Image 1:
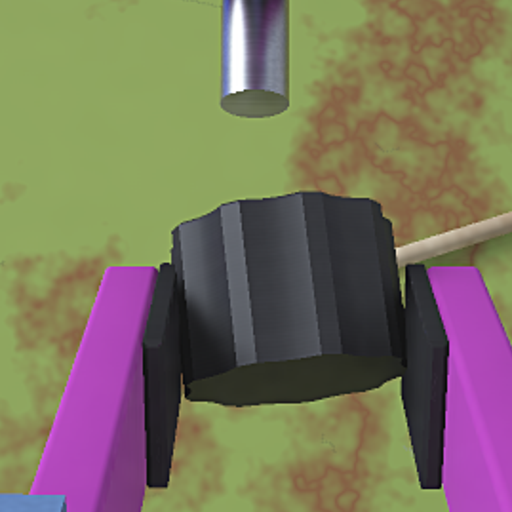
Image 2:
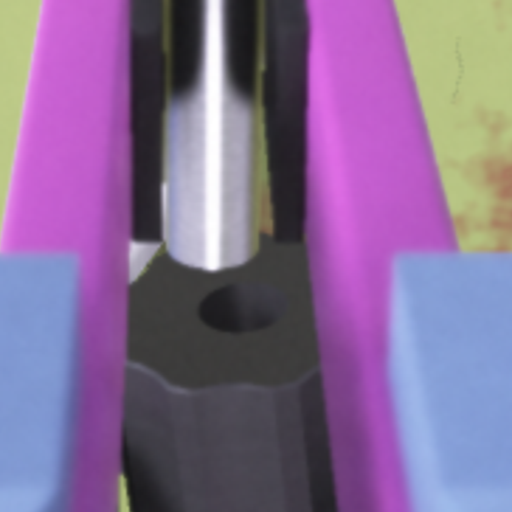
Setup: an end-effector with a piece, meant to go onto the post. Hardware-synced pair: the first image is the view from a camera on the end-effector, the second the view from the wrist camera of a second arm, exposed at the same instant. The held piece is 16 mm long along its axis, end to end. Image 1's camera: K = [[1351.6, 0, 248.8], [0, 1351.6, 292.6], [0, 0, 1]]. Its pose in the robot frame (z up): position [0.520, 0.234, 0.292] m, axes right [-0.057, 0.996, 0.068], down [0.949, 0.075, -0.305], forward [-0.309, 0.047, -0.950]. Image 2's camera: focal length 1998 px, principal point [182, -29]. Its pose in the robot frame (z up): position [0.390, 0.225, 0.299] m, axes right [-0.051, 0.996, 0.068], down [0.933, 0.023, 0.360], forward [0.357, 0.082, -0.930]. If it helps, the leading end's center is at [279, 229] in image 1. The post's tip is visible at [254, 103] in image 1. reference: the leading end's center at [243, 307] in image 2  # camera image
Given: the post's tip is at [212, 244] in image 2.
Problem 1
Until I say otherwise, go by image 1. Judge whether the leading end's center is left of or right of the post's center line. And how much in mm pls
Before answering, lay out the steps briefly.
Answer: Leading end at [279, 229], post at [254, 103]
Gap along the axis ≈ 10.4 mm
Pushed straight on, it lands at [279, 135]
Its miss has a component of 24.6 px right
Scale that way ≈ 9.81 px/mm
Offset = 24.6 / 9.81 = 2.5 mm
=> 2.5 mm right

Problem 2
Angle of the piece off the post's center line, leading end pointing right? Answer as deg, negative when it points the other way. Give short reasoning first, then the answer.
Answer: Leading end at [279, 229]
10 mm back along its center line: [290, 323]
If it were straight, that would be at [279, 324]
The difference has a component of 11.1 px right
At about 9.95 px/mm, that's 11.1 / 9.95 = 1.1 mm
Its rear end leans asin(1.1 / 10) = 6° that way, so its leading end points left
=> -6

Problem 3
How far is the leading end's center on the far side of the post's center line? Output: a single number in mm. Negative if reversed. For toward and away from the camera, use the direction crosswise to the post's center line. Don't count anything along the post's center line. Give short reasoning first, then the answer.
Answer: Image 1: leading end at [279, 229], post at [254, 103]
Image 2: leading end at [243, 307], post at [212, 244]
Let g be the gap along the axis, d the offset away from image 1's camera, and s the offset to the right in image 1
s ≈ 2.5 mm
In image 1 it looks 12.8 mm out along the axis: 0.91 g + 0.41 d = 12.8
In image 2 it looks 4.9 mm out along the axis: 0.86 g - 0.51 d = 4.9
Solving: g = 10.5 mm, d = 8.0 mm
=> 8.0
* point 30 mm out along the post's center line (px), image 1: [253, 401]
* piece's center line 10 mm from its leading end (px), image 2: [255, 411]
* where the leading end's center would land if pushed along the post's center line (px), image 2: [244, 191]
